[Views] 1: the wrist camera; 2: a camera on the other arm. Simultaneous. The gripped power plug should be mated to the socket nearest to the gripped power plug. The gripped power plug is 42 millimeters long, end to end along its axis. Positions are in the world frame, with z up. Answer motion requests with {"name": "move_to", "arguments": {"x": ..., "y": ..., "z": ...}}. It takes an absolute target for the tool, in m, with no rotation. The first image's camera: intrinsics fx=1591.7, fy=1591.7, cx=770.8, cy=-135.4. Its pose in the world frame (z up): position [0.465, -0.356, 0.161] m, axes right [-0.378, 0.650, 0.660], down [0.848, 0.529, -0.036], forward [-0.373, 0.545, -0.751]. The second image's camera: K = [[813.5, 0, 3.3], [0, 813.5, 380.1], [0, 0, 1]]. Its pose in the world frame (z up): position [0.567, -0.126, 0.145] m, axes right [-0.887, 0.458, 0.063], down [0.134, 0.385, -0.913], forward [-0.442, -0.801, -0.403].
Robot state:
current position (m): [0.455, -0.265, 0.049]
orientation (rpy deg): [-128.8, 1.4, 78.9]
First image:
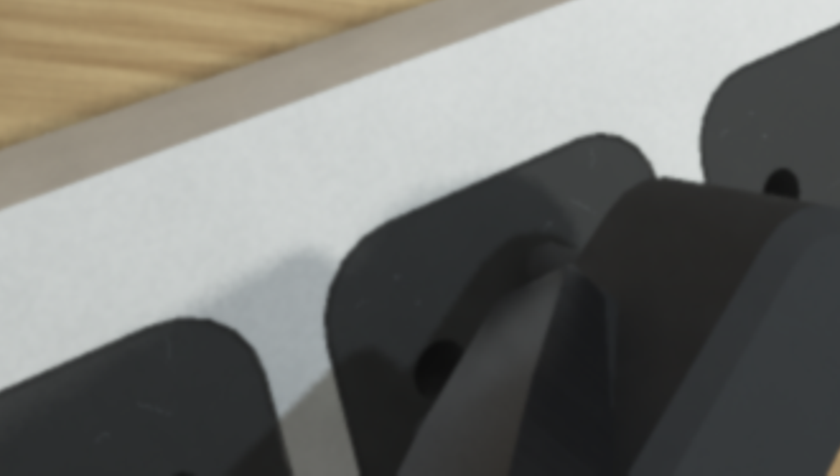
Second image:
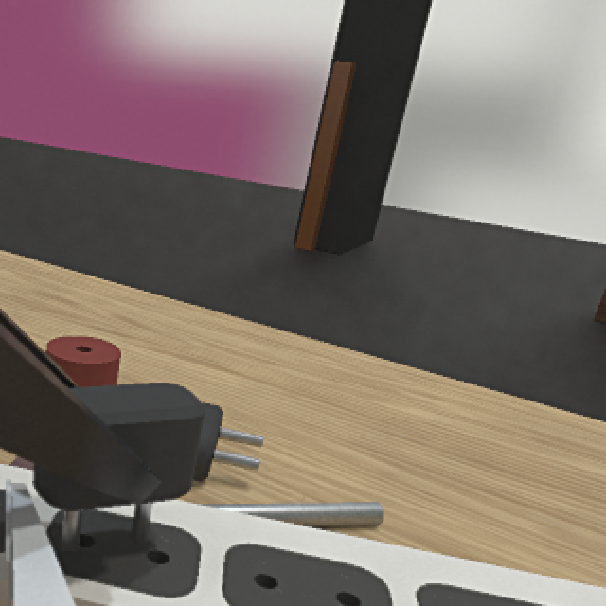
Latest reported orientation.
[-128.8, 1.4, 78.9]
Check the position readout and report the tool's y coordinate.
-0.265 m
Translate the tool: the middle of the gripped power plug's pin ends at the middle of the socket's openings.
{"name": "move_to", "arguments": {"x": 0.452, "y": -0.262, "z": 0.049}}
